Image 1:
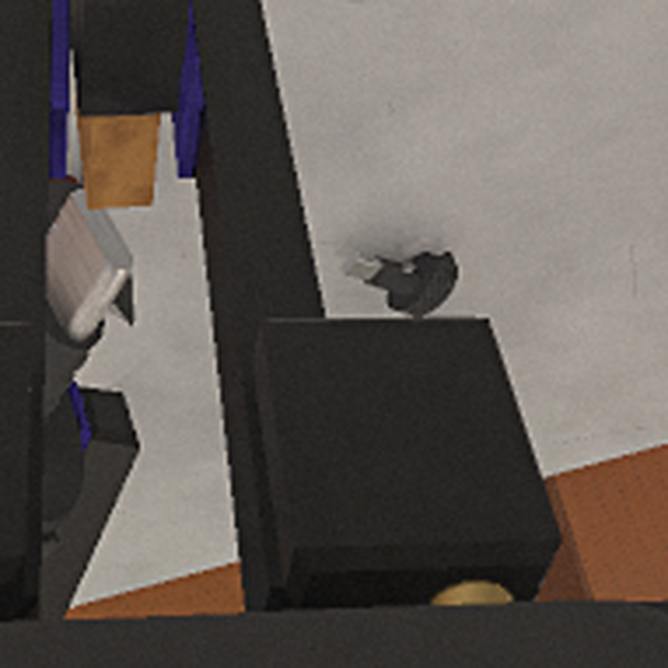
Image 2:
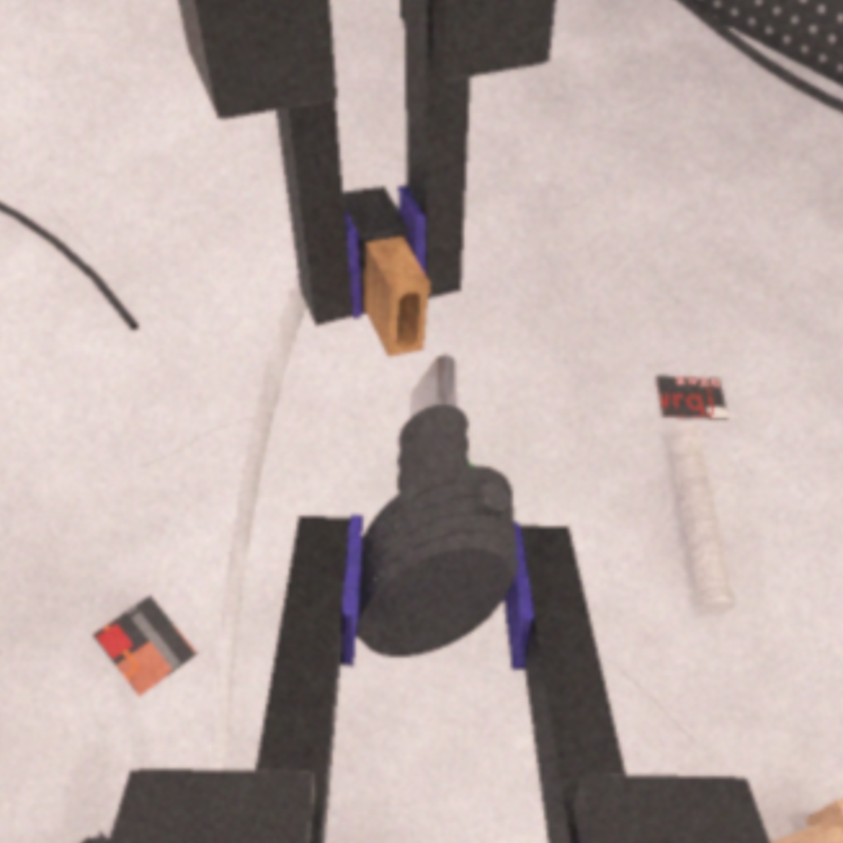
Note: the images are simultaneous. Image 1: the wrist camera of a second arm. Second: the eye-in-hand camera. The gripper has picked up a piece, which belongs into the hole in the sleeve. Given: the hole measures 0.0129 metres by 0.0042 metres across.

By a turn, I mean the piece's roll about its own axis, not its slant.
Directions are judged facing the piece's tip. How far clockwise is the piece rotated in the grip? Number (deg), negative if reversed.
-23

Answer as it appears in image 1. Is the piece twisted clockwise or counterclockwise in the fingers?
counterclockwise

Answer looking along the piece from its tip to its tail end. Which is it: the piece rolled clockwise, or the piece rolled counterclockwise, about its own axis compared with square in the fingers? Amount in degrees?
counterclockwise, 23 deg
